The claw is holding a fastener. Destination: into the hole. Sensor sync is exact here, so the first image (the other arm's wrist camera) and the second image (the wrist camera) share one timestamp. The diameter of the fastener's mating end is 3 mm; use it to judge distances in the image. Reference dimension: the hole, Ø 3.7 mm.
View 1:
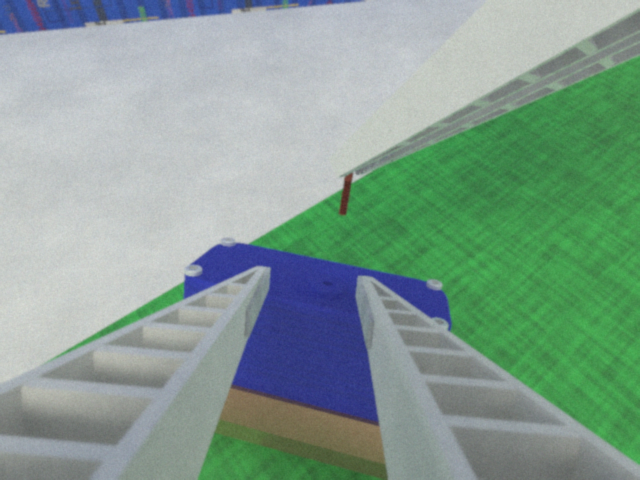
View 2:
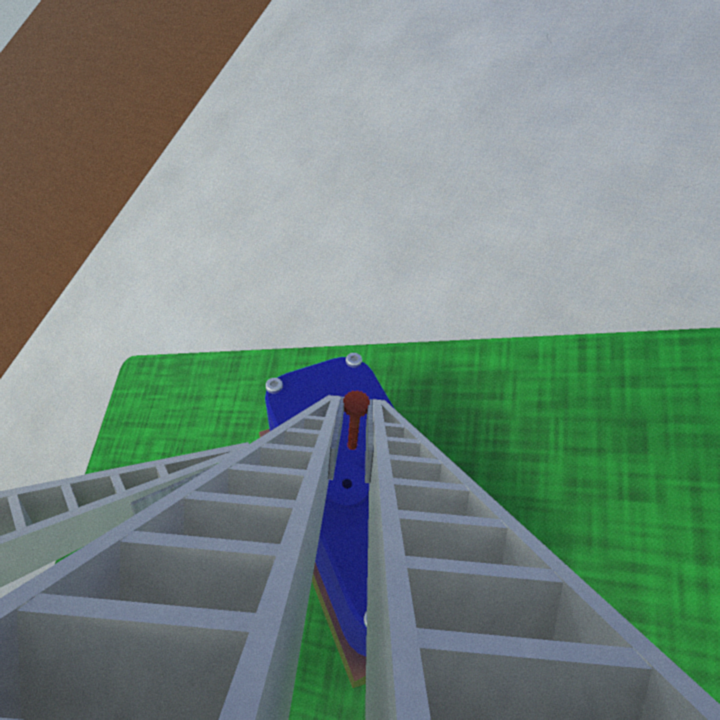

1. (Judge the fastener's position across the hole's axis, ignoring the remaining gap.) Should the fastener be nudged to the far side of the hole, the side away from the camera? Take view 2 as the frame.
Yes
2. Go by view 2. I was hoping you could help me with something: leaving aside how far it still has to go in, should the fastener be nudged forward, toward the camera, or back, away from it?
back
